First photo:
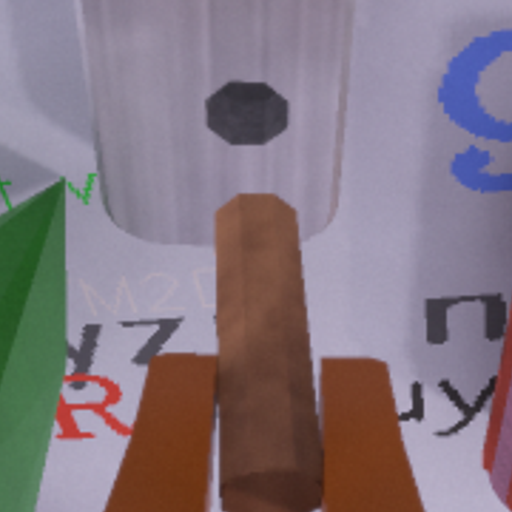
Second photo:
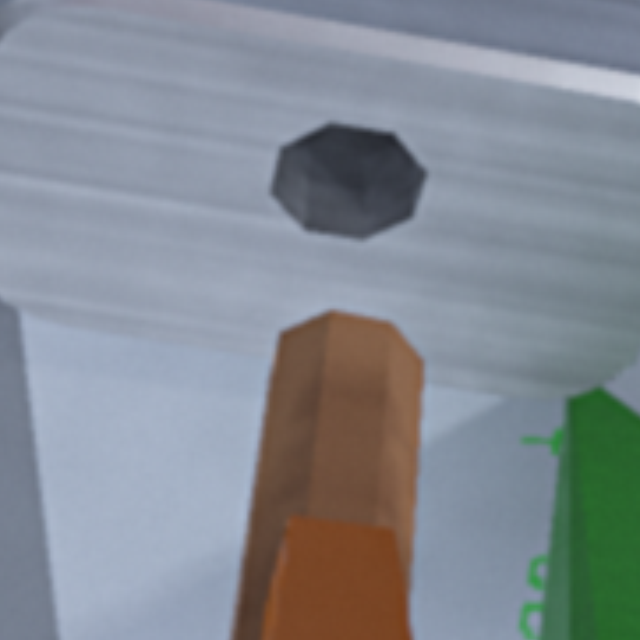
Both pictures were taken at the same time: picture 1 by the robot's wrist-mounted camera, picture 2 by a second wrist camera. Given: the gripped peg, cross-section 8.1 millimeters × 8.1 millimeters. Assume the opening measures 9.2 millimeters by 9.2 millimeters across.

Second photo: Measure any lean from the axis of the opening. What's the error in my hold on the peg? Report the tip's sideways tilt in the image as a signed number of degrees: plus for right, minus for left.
2.4°
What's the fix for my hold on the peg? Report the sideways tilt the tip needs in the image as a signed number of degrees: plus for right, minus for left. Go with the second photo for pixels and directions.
-2.4°
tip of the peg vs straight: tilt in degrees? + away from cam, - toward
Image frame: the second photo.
+4.3°
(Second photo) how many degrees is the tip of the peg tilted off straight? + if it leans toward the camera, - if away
-4.3°
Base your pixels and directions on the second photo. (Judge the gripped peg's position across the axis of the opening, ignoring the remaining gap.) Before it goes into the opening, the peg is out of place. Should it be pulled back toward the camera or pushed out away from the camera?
Pushed out
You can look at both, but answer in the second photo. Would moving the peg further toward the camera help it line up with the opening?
No
